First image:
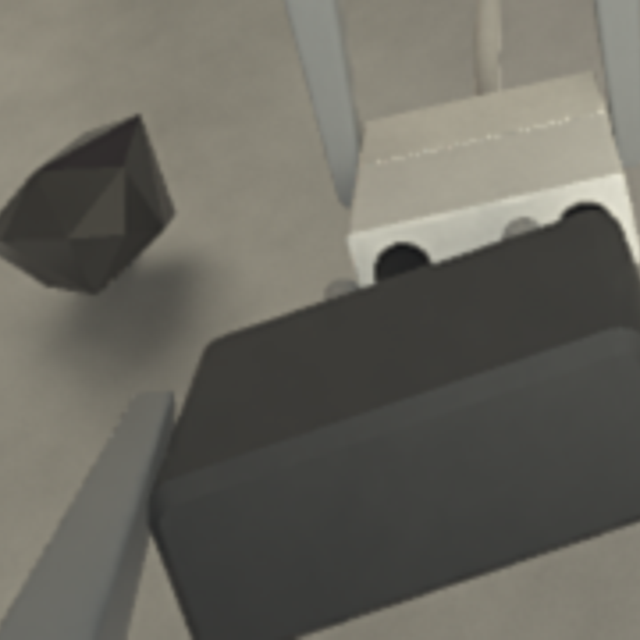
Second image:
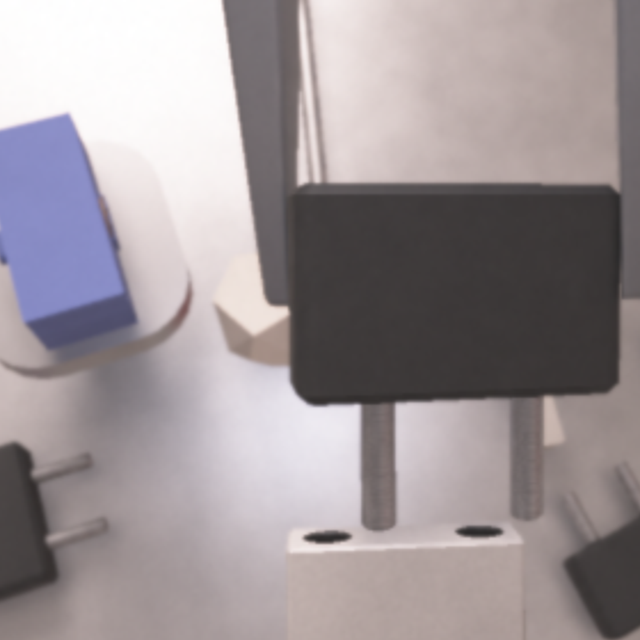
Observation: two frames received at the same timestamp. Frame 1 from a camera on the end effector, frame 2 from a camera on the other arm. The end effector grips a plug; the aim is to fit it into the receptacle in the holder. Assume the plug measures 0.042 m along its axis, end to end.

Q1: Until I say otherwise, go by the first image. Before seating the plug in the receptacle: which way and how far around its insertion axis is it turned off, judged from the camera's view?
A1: counterclockwise 6°
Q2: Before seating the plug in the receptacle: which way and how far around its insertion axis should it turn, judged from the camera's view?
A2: clockwise 6°
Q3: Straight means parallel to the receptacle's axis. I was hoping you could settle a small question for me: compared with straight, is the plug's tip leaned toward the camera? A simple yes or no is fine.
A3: No
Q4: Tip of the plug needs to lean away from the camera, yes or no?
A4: No
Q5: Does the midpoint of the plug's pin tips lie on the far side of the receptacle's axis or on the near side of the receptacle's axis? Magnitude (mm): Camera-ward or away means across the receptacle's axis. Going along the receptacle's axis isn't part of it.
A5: 0.9 mm to the far side
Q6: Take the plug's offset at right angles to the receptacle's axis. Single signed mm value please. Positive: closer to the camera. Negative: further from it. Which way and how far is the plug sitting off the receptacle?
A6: -0.9
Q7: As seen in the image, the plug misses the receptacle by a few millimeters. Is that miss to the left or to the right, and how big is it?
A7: To the left, 6.2 mm
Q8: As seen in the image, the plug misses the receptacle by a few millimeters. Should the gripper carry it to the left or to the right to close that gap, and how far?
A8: To the right, 6.2 mm
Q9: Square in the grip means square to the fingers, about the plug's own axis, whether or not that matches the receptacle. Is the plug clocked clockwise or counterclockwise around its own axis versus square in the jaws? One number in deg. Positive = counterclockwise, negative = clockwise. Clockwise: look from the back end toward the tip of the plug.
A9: 20
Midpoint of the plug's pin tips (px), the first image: (433, 267)
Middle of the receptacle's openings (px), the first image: (494, 250)
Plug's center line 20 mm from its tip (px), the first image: (429, 362)
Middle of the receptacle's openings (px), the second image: (404, 534)
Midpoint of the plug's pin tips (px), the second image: (453, 521)
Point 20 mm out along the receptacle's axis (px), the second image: (402, 373)
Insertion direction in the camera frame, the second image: [0.01, 1.00, 0.00]
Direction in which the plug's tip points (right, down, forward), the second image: [0.01, 1.00, 0.05]
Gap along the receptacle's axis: 1.4 mm
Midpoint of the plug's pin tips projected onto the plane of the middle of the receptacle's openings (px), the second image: (454, 533)
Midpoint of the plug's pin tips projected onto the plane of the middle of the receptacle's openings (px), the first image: (434, 260)
